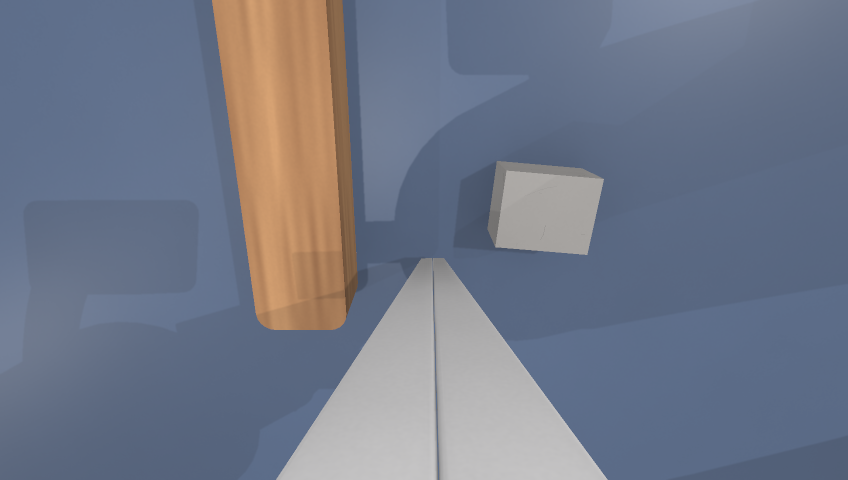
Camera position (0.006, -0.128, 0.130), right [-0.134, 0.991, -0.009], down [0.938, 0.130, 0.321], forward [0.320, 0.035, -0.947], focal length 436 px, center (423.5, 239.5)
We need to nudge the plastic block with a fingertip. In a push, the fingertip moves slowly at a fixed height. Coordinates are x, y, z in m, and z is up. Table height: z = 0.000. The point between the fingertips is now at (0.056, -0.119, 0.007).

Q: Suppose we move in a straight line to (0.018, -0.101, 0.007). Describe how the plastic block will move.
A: It slides, and turns clockwise by about 20° (seen from above).

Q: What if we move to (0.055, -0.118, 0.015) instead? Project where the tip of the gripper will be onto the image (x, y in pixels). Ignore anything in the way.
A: (438, 277)

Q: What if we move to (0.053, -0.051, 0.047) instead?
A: (741, 365)
